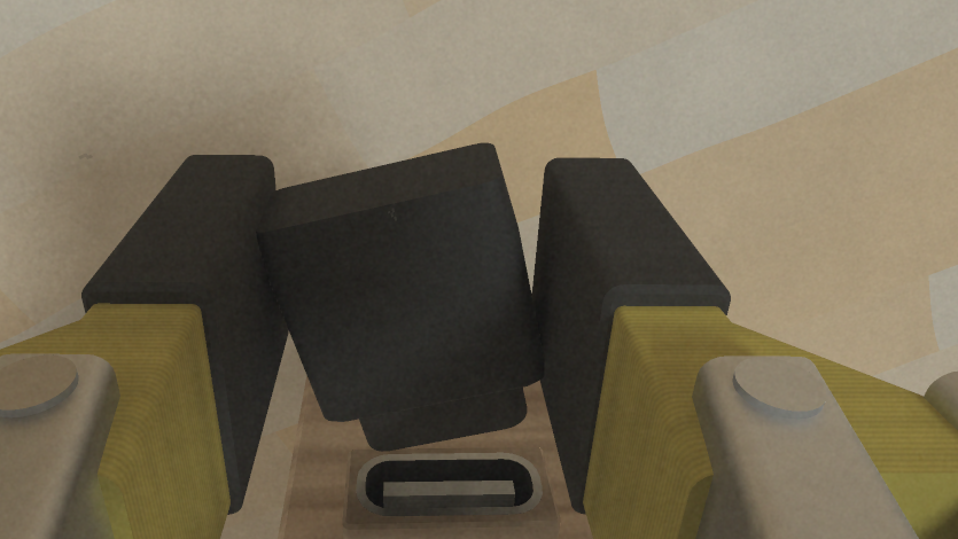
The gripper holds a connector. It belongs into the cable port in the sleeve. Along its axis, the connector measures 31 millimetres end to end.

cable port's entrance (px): (449, 483)
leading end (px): (446, 420)
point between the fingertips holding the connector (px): (409, 253)
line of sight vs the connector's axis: 48 degrees
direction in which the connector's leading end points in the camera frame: [0.23, 0.86, 0.46]
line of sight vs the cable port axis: 43 degrees

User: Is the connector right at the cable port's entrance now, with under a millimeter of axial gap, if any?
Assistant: no
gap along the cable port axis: 6 mm
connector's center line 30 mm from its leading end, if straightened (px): (455, 180)
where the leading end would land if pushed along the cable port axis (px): (444, 457)

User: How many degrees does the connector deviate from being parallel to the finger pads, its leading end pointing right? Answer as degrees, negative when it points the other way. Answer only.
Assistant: 14

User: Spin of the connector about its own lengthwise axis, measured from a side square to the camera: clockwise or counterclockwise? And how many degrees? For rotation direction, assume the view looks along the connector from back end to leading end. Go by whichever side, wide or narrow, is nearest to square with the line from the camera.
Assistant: clockwise, 9 degrees

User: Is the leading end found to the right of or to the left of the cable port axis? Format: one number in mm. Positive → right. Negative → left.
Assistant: -1

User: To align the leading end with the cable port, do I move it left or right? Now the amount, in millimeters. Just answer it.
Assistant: right, 1 mm

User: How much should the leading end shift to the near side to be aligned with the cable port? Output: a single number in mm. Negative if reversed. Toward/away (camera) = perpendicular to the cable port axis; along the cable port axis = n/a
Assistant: 4

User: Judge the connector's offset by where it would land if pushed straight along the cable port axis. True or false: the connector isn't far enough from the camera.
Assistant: False

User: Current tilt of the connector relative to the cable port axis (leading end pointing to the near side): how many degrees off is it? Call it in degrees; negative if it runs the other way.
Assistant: -2

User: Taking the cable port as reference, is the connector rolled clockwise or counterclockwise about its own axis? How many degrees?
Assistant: clockwise, 1 degree

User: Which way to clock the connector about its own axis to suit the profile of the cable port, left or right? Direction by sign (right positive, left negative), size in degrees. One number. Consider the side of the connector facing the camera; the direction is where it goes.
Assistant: 1

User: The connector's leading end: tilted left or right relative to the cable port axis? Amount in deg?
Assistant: right, 14 degrees

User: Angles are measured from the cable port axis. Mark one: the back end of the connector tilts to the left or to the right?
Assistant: left
